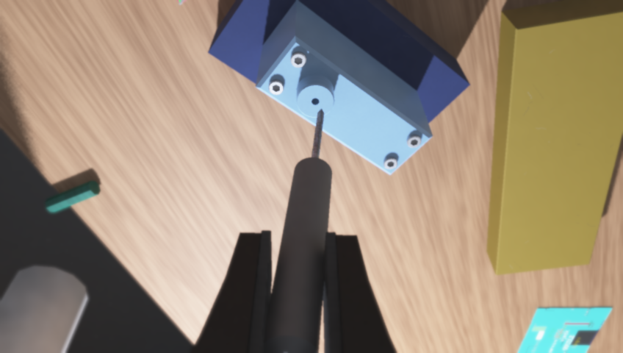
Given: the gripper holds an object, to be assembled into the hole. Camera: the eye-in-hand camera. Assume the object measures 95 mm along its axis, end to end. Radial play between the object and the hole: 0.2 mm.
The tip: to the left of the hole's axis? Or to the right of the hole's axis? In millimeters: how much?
Right, 2.0 mm
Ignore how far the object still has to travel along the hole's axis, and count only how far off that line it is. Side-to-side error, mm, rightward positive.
2.0 mm
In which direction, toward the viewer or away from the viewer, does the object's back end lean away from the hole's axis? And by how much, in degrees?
Toward, 2.9°
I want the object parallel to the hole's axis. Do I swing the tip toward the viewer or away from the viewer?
Toward
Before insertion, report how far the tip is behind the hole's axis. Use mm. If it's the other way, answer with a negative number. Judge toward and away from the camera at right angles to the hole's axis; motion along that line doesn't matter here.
-2.9
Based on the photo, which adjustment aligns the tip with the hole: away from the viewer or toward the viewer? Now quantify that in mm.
Away, 2.9 mm
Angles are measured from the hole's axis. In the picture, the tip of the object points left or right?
right
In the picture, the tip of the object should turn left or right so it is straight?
left
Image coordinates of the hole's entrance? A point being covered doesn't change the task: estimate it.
(315, 101)
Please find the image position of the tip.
(321, 108)
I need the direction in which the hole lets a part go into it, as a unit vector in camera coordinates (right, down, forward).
[-0.01, -0.62, 0.78]
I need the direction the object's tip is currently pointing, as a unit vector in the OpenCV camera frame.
[0.08, -0.58, 0.81]
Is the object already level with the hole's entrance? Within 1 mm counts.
No
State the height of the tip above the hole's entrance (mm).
10.0 mm
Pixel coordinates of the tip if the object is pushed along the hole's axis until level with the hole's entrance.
(320, 94)
